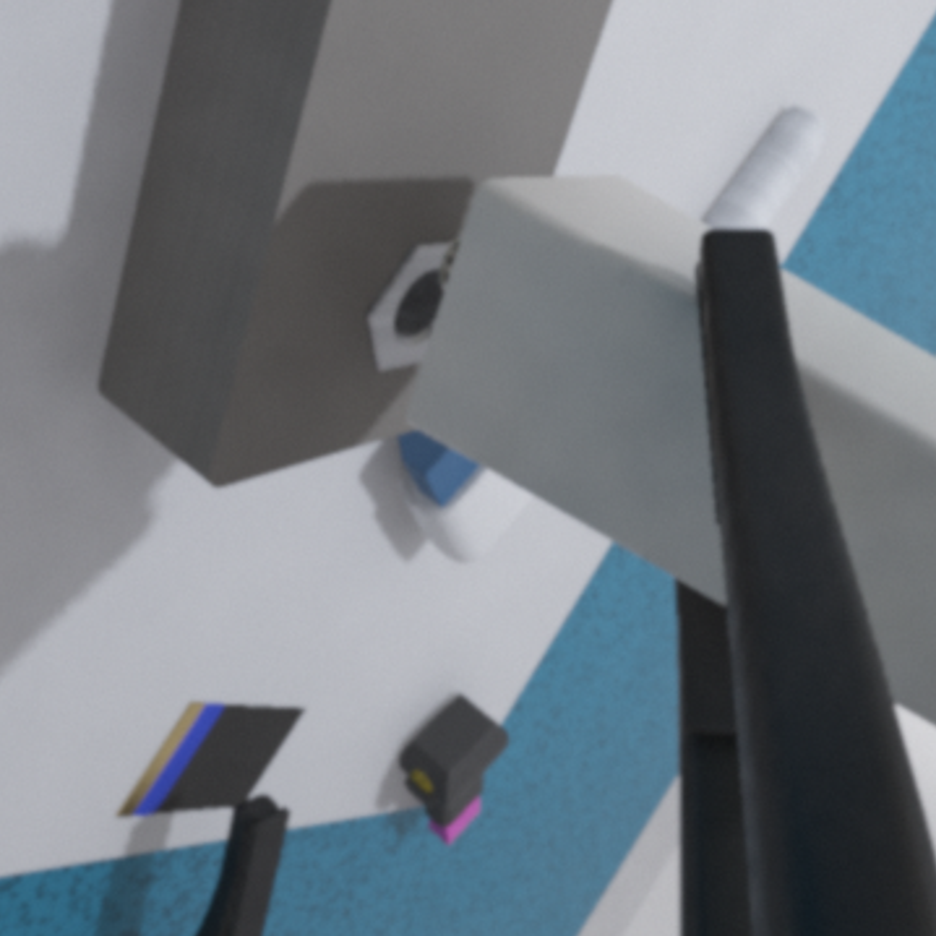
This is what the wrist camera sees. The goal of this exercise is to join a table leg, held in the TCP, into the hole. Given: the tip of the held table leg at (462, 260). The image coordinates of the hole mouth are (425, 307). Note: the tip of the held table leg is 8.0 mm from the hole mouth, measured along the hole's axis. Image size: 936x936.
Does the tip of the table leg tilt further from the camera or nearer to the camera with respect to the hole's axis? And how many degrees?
0 deg

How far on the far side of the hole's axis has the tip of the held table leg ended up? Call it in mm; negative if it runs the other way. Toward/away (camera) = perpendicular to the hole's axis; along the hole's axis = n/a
-10.4

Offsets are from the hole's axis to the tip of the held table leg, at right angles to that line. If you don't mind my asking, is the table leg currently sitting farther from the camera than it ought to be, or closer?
closer

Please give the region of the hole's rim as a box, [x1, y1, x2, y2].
[398, 273, 451, 340]

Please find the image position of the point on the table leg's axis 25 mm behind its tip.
(608, 344)

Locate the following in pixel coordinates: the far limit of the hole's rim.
(442, 316)

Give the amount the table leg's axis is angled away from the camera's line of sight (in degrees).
57

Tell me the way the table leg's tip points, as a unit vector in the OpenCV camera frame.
[-0.77, -0.43, 0.47]

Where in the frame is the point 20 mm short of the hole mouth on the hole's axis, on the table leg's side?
(529, 371)

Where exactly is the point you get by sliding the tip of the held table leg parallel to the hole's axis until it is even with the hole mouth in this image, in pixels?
(420, 236)

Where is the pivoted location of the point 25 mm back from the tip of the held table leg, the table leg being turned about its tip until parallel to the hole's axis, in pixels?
(608, 344)

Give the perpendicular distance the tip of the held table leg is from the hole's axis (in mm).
13.3
